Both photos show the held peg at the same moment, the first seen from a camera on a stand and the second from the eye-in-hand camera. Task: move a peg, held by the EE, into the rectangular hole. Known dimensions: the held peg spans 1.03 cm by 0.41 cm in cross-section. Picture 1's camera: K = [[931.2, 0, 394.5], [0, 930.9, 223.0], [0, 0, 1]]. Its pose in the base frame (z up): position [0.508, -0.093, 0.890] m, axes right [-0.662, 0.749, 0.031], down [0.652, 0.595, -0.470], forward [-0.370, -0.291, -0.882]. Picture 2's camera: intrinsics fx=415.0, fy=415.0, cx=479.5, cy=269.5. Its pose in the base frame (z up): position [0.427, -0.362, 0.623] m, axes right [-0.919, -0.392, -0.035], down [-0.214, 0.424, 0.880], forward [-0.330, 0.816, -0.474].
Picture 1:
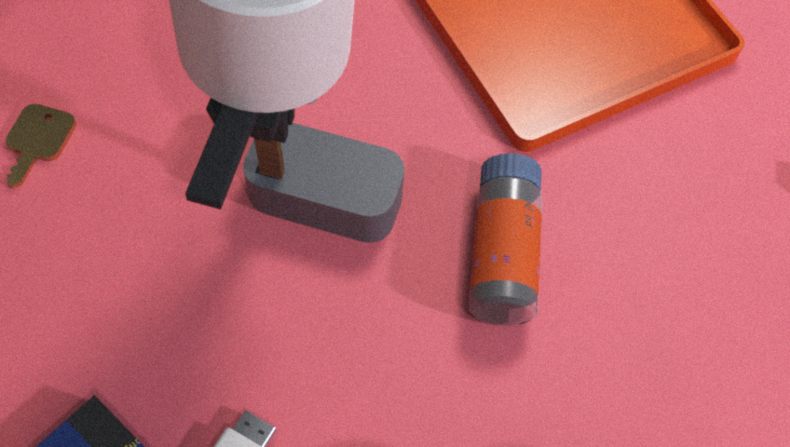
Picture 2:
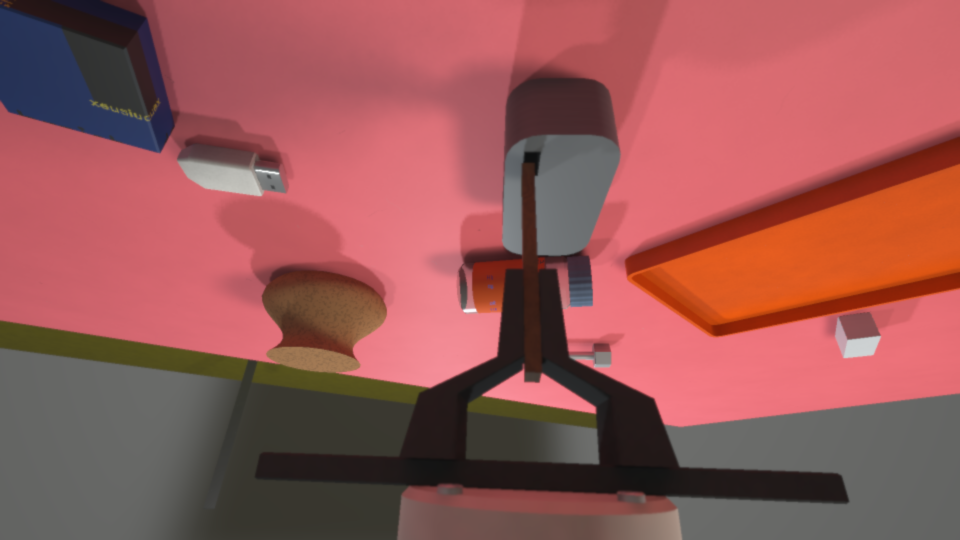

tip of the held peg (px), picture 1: [272, 172]
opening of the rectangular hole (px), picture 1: [268, 171]
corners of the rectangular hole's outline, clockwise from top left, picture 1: [258, 163], [282, 169], [278, 179], [254, 172]
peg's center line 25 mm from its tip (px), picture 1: [267, 142]
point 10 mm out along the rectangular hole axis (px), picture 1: [266, 159]
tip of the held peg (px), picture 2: [527, 173]
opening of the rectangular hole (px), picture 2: [531, 164]
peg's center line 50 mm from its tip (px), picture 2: [531, 313]
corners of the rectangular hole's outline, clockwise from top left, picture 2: [524, 151], [541, 151], [537, 176], [521, 176]
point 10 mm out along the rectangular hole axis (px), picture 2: [531, 188]
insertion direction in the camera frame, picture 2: [0.03, -0.88, 0.47]
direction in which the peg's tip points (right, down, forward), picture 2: [0.03, -0.88, 0.47]
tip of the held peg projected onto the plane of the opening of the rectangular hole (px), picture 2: [527, 169]
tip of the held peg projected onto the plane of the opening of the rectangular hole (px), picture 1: [273, 174]
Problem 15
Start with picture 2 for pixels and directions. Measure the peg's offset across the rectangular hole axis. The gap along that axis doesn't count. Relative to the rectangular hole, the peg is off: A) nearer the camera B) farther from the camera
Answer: B
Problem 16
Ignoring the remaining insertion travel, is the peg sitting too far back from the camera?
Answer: Yes.
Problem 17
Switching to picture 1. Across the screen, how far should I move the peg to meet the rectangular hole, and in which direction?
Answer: 1.7 mm to the left
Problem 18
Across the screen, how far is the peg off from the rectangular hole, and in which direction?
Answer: 1.7 mm to the right
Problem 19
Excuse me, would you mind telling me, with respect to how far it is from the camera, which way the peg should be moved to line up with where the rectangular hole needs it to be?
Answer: Farther from the camera
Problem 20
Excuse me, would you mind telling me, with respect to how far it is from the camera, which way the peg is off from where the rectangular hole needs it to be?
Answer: Too near the camera
